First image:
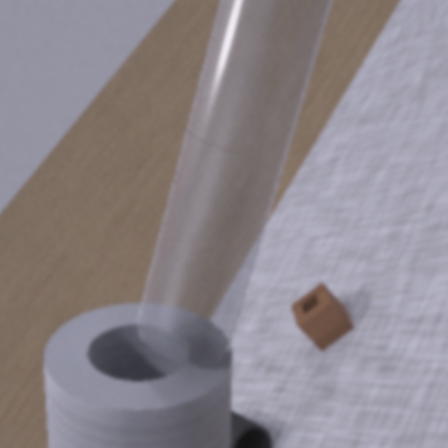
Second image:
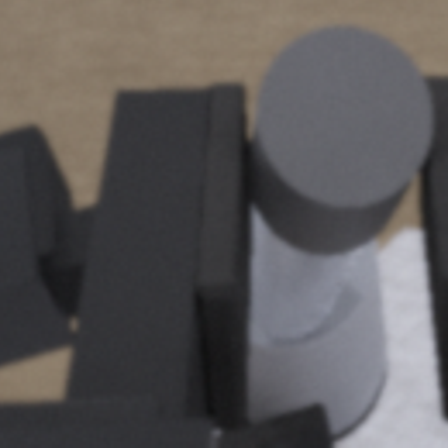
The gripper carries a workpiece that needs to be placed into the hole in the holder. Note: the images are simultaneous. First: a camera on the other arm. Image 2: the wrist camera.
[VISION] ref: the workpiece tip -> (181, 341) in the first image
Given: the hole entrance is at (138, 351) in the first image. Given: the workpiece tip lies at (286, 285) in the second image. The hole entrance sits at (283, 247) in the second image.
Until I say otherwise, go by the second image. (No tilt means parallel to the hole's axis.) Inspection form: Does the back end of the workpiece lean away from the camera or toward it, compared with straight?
The back end leans 14.3° toward the camera.

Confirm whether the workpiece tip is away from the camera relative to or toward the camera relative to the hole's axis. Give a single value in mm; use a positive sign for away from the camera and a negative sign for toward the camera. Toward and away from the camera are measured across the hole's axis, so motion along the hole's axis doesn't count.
-4
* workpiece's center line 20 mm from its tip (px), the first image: (231, 159)
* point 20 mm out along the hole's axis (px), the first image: (135, 173)
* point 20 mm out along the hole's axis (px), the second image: (263, 154)
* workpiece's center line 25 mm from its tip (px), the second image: (305, 228)
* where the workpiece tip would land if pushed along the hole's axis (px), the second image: (287, 291)
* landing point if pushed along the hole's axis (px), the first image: (181, 353)

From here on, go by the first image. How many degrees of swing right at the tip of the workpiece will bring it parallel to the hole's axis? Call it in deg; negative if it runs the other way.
14.1
